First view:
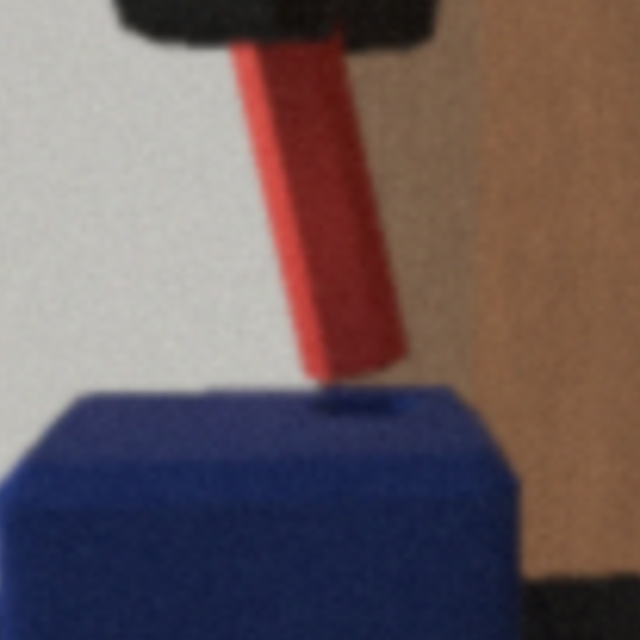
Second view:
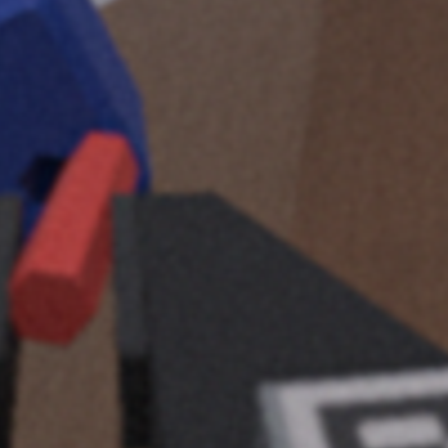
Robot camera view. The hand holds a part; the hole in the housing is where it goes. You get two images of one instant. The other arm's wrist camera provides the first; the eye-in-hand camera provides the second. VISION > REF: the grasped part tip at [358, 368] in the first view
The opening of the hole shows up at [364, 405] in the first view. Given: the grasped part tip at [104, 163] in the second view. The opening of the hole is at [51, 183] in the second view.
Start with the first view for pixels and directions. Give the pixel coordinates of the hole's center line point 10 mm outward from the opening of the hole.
[361, 256]
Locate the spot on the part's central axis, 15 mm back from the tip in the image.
[312, 163]
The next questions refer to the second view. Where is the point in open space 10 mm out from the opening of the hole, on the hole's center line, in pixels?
[49, 223]
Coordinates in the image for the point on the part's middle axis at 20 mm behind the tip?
[82, 220]
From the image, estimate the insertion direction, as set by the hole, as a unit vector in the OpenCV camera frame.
[0.00, -0.29, 0.96]
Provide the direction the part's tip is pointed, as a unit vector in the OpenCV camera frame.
[0.12, -0.14, 0.98]
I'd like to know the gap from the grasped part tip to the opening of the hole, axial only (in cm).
0.1
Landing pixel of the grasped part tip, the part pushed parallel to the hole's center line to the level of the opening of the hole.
[104, 157]
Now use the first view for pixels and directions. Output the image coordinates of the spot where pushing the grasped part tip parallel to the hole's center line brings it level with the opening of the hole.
[358, 389]
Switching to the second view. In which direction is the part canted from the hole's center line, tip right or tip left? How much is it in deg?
7.4° right
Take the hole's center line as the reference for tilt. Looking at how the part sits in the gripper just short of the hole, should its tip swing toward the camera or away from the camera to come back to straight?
Its tip should swing 8.8° toward the camera.
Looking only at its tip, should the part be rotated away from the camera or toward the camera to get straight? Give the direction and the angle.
Toward the camera, 8.8°
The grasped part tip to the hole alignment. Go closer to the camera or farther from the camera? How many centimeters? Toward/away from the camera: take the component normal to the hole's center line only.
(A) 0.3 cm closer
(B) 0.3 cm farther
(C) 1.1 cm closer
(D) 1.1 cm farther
B
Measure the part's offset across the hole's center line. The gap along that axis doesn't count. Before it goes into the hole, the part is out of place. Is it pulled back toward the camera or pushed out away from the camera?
Pulled back
